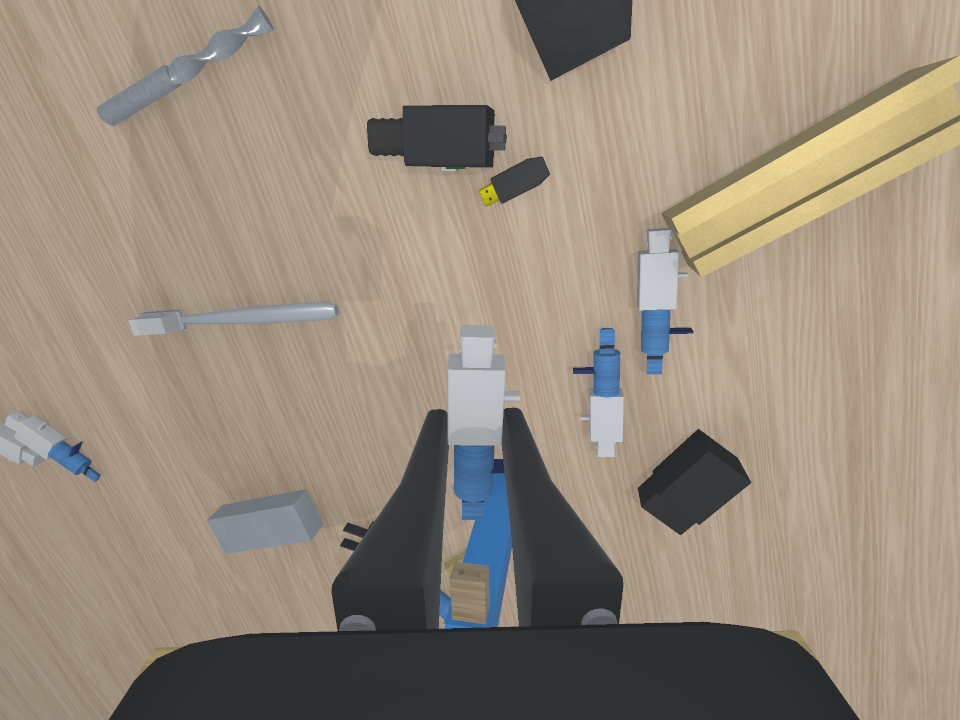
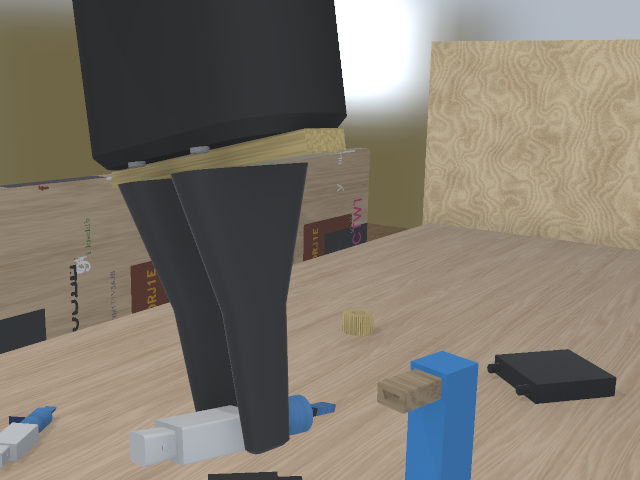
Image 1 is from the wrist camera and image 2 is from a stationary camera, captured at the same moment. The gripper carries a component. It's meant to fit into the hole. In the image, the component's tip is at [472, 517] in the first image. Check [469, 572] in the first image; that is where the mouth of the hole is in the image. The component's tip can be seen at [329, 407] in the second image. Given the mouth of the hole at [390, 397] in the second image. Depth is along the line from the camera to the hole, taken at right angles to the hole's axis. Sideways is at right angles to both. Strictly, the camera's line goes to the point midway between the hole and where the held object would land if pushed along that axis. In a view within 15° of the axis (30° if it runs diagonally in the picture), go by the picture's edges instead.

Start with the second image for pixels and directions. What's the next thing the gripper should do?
Tilt the component's tail end 6° down in the image, pivoting on its leading end. Turn it 12° clockwise, as seen from its tail end. Shift the component 3.9 mm down in the image. Then slide it straight in.
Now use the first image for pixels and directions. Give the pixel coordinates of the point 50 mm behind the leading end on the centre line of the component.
[475, 385]
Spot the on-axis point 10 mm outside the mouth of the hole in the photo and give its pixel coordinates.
[469, 549]
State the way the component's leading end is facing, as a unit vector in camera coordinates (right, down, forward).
[-0.03, 0.90, 0.44]
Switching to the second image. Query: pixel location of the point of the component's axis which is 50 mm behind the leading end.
[193, 436]
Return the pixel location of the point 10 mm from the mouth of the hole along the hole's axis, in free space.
[370, 404]
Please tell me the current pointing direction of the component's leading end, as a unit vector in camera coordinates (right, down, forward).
[0.77, -0.03, 0.64]
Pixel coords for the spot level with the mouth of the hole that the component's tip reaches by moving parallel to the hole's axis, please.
[386, 386]
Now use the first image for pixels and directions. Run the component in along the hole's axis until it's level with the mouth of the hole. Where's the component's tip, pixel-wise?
[473, 579]
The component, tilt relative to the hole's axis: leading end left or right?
Left
